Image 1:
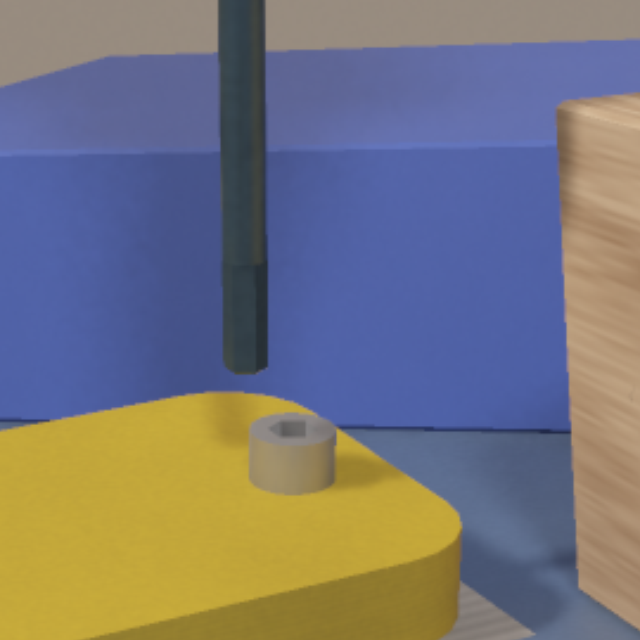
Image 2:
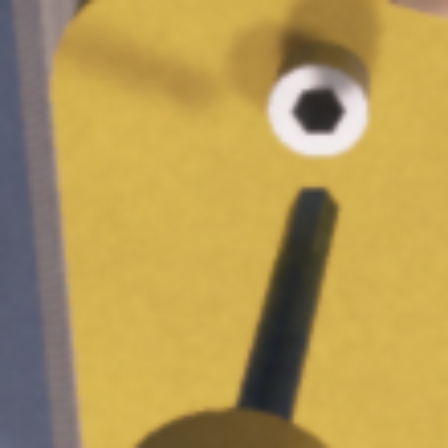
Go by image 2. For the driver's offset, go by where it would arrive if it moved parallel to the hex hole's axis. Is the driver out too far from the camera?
Yes
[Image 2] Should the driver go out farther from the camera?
No
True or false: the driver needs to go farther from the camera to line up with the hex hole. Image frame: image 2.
False
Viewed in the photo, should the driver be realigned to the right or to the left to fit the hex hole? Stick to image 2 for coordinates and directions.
Left
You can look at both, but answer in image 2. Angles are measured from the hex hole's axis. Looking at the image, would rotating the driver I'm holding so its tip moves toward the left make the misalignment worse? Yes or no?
No
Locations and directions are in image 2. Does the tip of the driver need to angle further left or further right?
Further left
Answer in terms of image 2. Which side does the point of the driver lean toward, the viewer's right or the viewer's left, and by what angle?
The viewer's right, 2°
